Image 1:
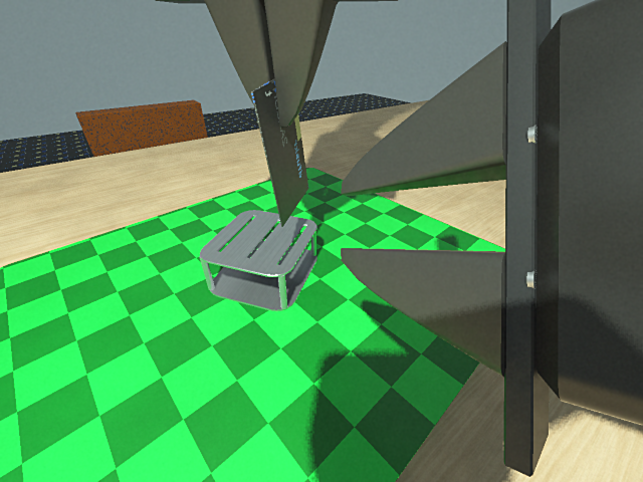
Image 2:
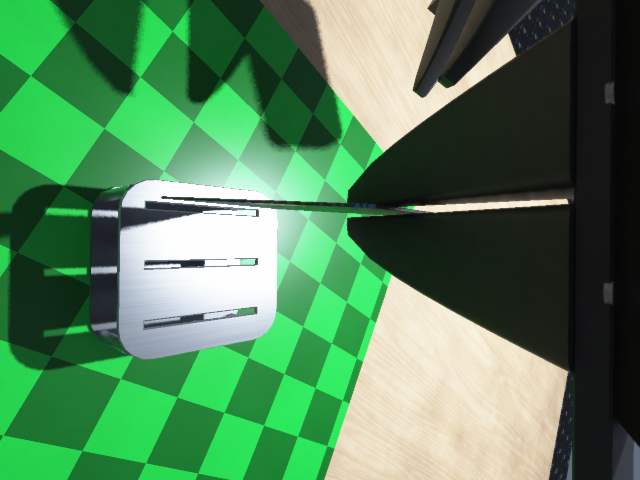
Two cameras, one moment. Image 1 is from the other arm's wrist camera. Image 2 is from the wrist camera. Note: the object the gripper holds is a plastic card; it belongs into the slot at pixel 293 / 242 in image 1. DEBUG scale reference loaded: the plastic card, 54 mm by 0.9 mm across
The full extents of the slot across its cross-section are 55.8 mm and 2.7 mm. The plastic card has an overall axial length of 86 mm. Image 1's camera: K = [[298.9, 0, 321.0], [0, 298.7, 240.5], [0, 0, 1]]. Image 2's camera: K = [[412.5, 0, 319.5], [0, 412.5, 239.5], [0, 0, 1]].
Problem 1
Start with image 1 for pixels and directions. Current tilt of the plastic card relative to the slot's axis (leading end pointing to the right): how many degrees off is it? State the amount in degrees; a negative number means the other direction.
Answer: +7

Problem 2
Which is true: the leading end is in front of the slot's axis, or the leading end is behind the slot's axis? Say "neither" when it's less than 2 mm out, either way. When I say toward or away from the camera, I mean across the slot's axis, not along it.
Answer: Behind

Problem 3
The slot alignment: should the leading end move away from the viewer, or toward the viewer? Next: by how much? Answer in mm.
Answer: 8 mm toward

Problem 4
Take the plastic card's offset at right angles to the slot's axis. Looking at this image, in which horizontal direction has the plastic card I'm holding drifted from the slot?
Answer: To the right.

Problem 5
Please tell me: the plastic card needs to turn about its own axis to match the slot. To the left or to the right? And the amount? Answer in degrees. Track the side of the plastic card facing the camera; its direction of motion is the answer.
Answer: 0 degrees

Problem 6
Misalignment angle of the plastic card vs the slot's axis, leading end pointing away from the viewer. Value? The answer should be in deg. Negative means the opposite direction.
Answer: +3
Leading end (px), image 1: (296, 206)
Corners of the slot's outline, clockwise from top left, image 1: (304, 224), (306, 225), (280, 264), (276, 263)
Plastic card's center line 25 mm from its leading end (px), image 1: (291, 176)
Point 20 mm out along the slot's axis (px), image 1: (292, 220)
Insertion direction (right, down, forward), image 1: [-0.01, 0.82, 0.58]
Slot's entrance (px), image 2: (207, 209)
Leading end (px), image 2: (225, 203)
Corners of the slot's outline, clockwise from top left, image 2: (146, 201), (257, 210), (257, 215), (146, 208)
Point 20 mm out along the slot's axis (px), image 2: (232, 207)
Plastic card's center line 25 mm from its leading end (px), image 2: (269, 205)
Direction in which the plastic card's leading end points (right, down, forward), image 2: [-0.77, -0.09, 0.63]
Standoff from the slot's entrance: 28 mm
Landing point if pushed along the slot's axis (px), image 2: (190, 207)
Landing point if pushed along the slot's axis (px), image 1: (297, 236)

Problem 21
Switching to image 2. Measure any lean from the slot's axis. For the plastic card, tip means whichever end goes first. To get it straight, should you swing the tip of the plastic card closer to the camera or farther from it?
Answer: farther
